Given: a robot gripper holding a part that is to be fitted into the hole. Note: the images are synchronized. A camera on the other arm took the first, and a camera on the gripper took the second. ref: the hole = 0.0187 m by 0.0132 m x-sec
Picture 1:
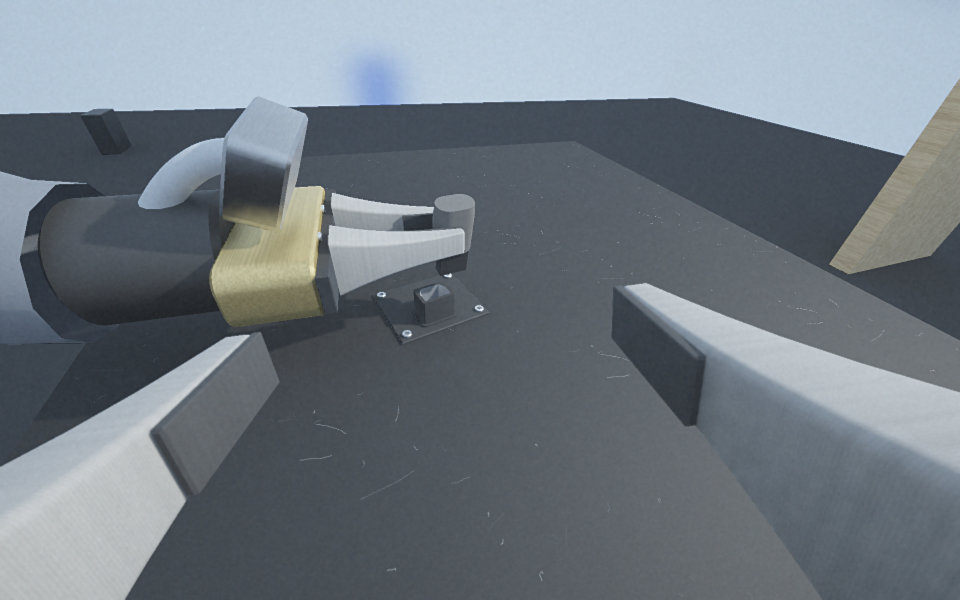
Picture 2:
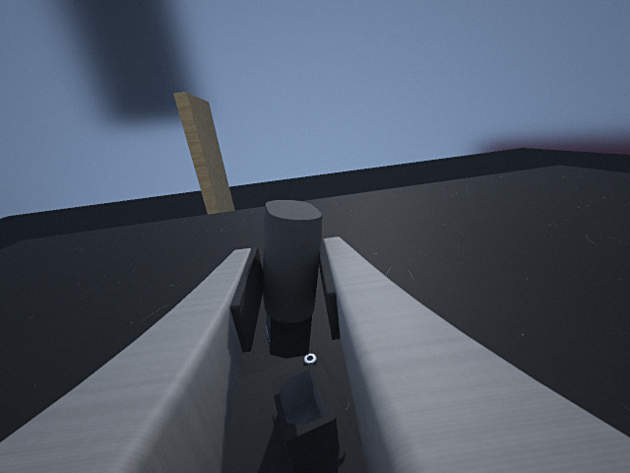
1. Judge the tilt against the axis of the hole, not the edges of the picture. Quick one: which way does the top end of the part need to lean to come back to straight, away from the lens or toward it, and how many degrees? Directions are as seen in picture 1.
Away from the lens, 10.7°
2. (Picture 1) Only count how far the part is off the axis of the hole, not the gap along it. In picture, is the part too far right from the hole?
Yes
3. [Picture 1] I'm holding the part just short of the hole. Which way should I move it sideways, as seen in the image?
Left.
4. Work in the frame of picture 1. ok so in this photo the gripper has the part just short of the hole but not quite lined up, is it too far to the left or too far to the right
too far to the right
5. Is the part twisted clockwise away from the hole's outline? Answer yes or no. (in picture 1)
Yes
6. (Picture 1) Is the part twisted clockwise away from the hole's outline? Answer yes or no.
Yes
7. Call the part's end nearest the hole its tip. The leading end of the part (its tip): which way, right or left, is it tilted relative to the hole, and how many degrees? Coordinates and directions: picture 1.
Left, 4.1°
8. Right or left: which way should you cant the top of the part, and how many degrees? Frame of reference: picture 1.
Left, 4.1 degrees
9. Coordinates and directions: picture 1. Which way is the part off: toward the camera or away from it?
Away from the camera, 5.3 mm.
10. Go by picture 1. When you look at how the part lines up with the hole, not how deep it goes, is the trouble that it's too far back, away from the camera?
Yes
